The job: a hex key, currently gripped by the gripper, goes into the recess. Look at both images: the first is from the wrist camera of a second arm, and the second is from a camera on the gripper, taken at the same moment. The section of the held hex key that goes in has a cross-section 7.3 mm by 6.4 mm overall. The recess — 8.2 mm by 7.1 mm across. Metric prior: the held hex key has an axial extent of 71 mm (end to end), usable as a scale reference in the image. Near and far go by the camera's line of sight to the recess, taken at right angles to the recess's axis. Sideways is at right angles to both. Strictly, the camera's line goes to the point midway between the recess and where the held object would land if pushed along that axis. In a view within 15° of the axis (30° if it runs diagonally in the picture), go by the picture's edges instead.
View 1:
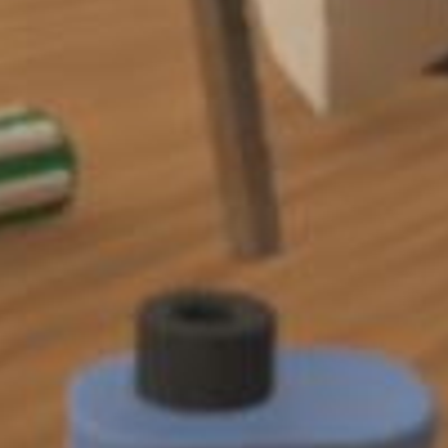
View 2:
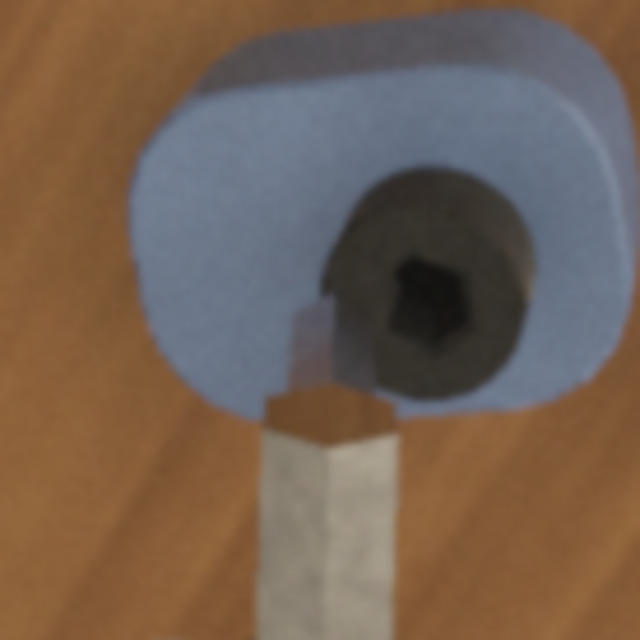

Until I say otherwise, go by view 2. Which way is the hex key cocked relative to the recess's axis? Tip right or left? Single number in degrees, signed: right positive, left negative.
-9

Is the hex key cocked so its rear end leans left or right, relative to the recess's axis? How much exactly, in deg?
Right, 9 deg

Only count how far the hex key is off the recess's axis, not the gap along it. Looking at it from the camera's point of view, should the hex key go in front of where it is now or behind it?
front

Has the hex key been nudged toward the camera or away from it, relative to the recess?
Away from it

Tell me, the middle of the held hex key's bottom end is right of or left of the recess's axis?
Left

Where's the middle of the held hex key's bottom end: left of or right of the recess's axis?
Left

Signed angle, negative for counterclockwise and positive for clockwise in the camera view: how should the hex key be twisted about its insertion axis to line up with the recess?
-11°

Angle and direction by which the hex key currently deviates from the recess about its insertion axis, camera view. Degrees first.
11° clockwise

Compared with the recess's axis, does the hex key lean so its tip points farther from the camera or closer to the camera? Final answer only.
Farther
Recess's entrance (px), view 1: (205, 311)
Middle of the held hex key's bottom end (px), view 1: (257, 252)
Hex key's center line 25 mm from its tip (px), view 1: (226, 45)
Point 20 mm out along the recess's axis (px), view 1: (210, 147)
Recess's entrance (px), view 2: (420, 305)
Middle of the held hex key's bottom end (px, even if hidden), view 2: (332, 336)
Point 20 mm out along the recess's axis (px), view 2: (379, 410)
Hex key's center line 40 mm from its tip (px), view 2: (325, 592)
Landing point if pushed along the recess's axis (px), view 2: (349, 300)
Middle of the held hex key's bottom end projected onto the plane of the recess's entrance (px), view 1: (255, 312)

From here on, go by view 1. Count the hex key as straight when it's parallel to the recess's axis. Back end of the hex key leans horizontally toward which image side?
Left

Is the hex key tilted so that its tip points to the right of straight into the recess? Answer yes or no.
yes
